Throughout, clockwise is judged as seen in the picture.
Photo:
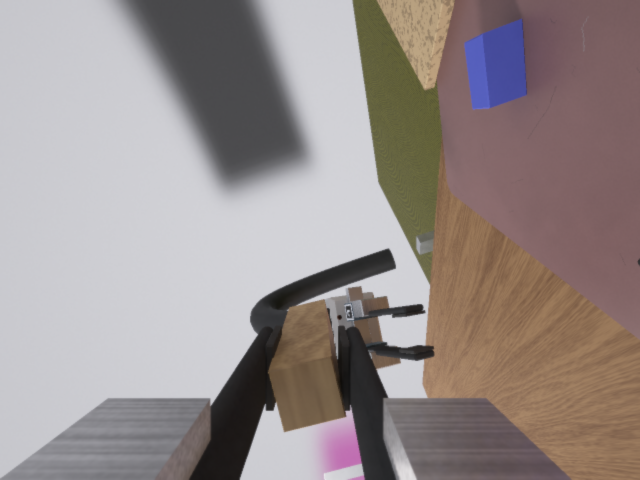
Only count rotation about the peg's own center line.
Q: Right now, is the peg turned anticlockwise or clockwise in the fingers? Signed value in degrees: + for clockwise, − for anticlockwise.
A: -14
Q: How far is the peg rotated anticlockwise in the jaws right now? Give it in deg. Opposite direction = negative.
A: 14
